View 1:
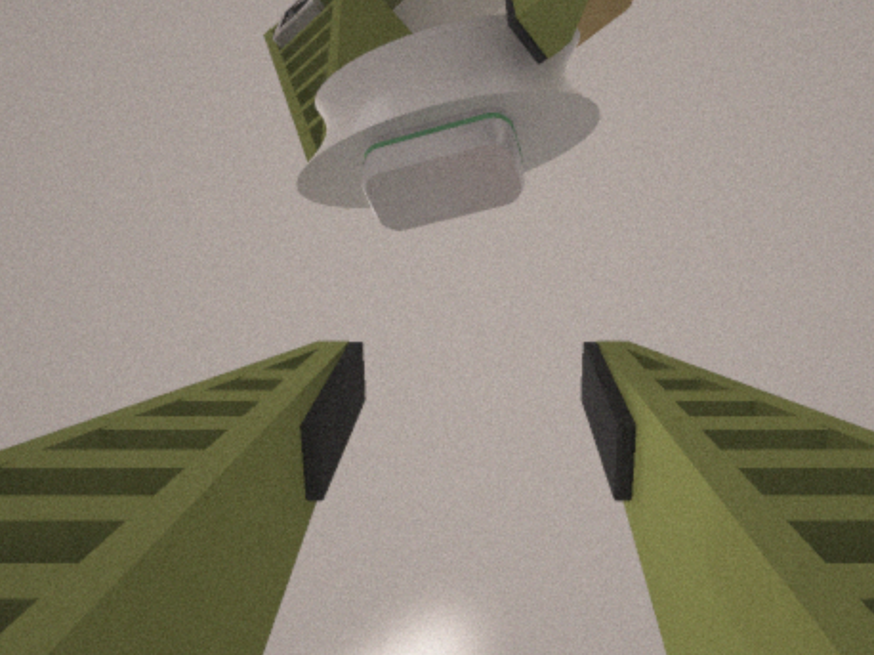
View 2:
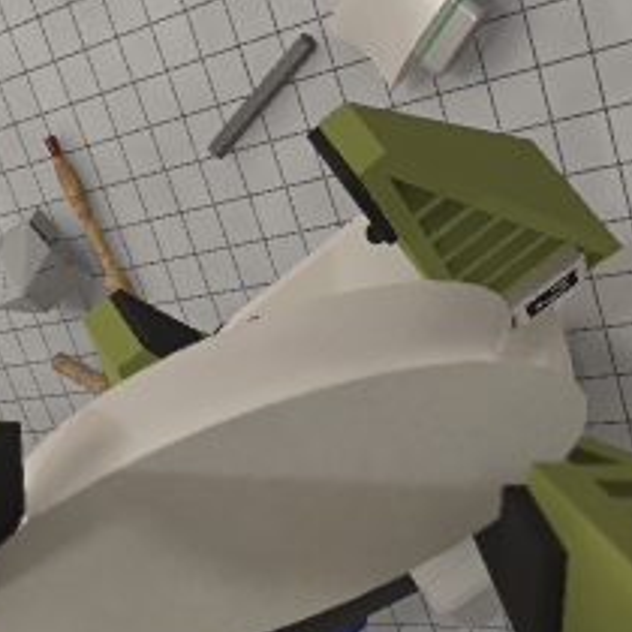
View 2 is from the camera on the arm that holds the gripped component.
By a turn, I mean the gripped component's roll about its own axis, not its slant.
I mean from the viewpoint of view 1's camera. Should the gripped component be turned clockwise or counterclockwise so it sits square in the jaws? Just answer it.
Counterclockwise
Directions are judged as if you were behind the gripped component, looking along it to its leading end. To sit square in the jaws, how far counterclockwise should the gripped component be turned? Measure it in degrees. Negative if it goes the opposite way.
-23
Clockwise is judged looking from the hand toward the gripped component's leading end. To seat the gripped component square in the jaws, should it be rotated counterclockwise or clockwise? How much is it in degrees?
23 deg clockwise
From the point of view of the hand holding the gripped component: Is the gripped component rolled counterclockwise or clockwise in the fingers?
Counterclockwise
